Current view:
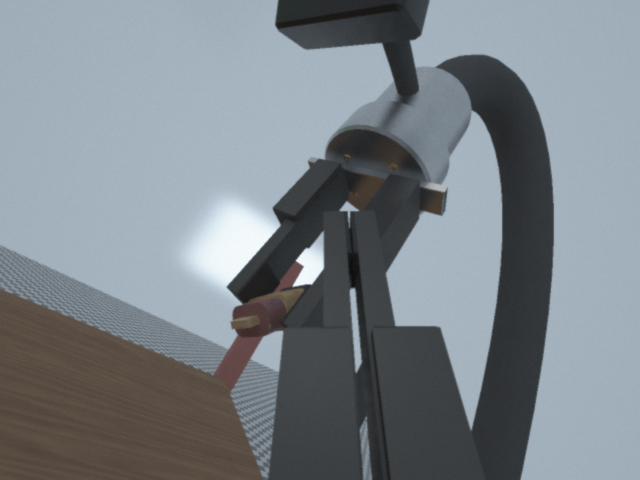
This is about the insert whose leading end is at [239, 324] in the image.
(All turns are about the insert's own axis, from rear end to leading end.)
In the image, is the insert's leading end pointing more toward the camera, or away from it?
toward

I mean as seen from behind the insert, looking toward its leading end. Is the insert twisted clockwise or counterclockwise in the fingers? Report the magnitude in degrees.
clockwise, 32°

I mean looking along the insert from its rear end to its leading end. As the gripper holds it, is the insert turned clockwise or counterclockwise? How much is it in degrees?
clockwise, 32°

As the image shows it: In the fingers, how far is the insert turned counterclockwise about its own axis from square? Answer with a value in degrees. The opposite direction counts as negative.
32
